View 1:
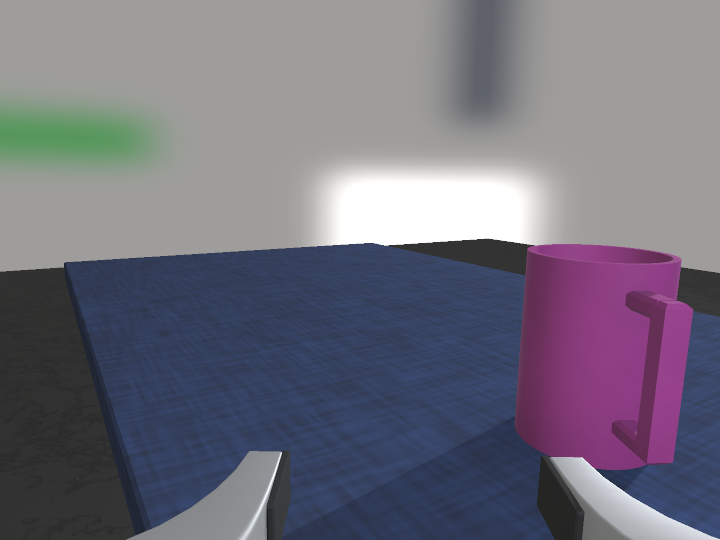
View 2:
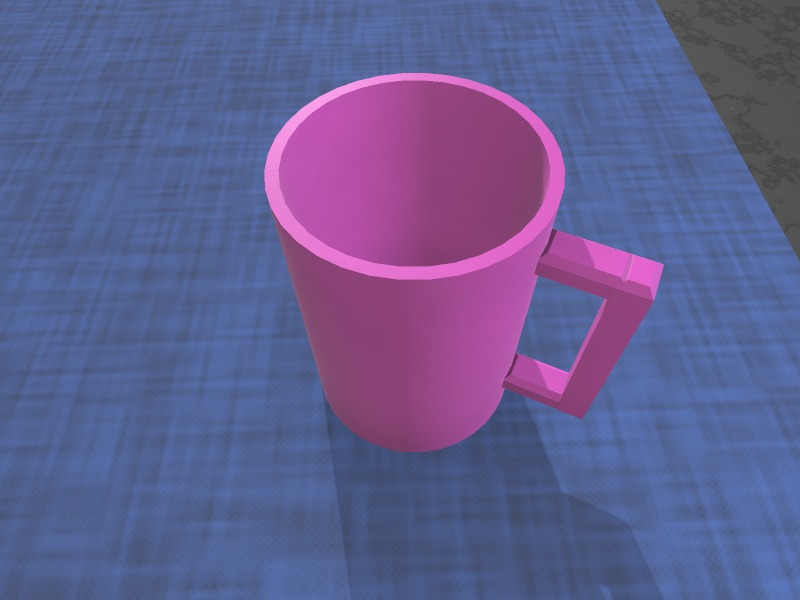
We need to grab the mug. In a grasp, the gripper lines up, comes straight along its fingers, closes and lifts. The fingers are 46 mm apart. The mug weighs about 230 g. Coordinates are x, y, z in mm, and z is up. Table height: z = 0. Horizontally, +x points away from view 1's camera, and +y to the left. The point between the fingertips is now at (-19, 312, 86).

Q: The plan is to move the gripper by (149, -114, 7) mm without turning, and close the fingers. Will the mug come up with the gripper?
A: Yes
